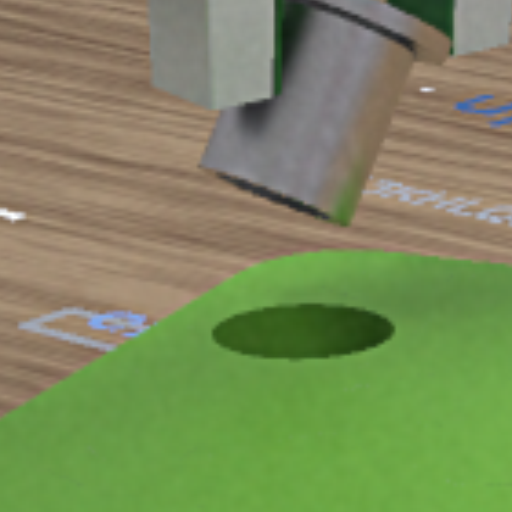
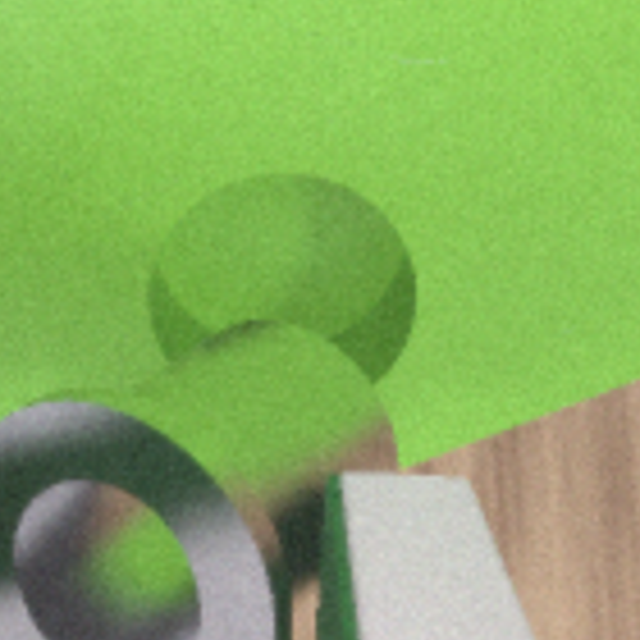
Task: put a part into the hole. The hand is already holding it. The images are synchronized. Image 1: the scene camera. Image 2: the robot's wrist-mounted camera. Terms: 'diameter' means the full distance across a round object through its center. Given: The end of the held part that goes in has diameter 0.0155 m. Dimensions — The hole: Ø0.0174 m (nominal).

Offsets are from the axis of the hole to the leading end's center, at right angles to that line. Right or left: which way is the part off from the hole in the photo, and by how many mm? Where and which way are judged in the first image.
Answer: Left, 2.4 mm
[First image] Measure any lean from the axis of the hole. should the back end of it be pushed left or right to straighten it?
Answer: left
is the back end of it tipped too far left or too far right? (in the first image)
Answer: right
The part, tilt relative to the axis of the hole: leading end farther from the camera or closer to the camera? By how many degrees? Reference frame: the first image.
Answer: 21° closer
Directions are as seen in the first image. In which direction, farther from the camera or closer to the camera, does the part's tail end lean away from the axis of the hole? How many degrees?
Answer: 21° farther
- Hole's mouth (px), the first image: (303, 331)
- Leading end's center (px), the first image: (273, 196)
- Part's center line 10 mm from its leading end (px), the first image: (312, 98)
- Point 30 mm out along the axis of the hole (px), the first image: (294, 22)
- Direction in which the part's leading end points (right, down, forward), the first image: [-0.37, 0.92, -0.13]
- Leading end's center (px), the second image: (284, 442)
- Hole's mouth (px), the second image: (283, 298)
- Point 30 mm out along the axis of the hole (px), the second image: (295, 531)
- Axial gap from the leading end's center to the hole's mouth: 12.4 mm
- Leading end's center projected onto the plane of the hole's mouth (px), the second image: (280, 352)
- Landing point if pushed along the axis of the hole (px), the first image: (277, 322)
